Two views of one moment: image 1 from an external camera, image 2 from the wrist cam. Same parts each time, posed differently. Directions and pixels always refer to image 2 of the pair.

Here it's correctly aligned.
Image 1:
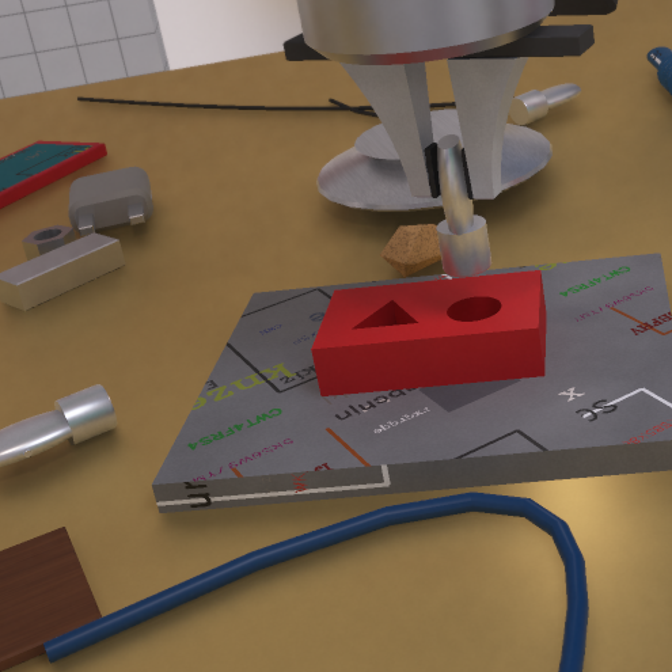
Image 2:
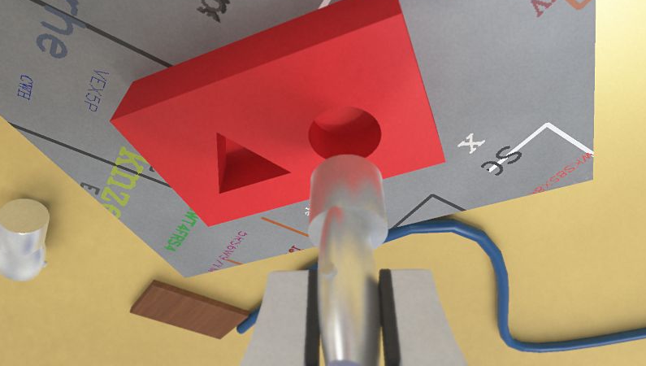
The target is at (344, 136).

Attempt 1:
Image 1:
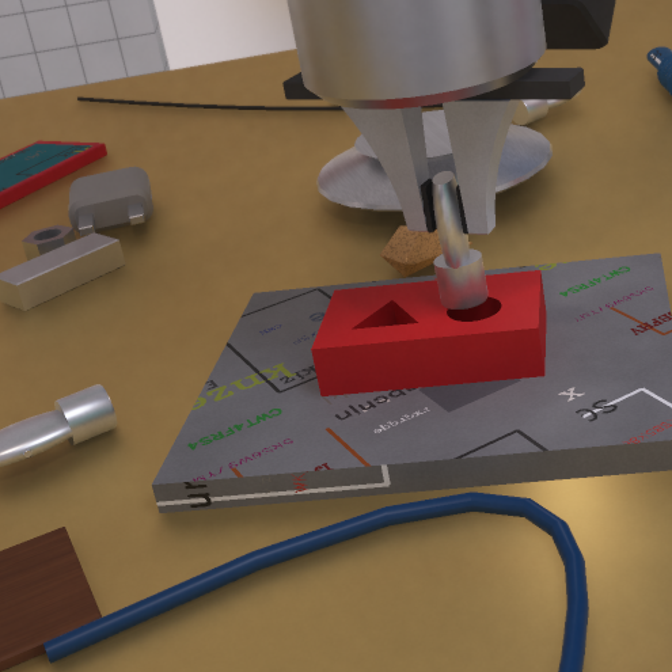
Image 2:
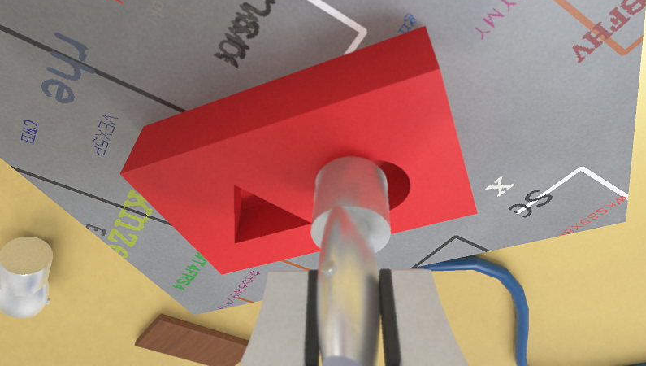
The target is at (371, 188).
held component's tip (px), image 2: (351, 182)
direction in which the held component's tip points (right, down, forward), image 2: [0.04, -0.67, 0.74]

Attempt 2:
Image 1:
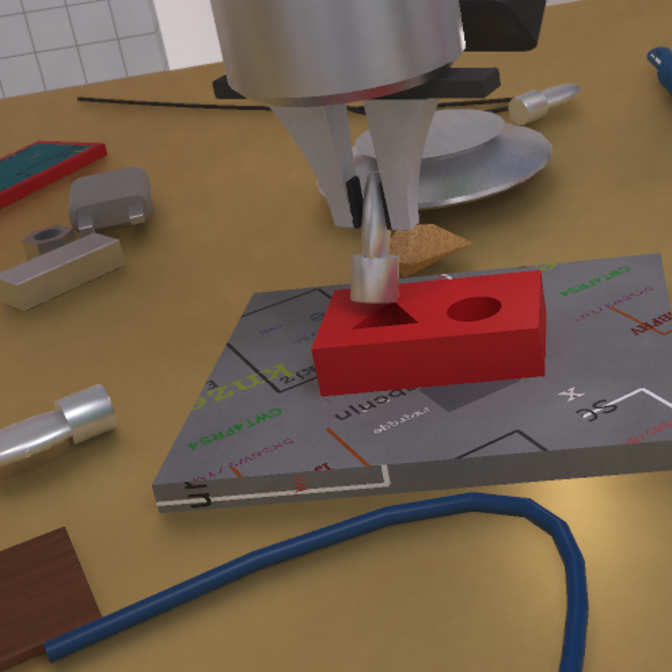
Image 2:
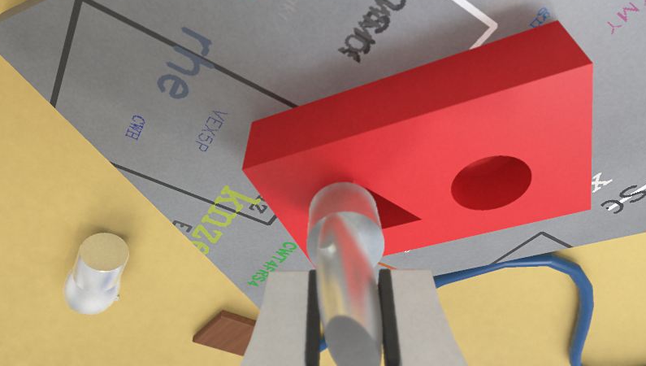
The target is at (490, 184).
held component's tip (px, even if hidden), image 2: (342, 211)
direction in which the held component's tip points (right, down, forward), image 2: [-0.01, -0.39, 0.92]
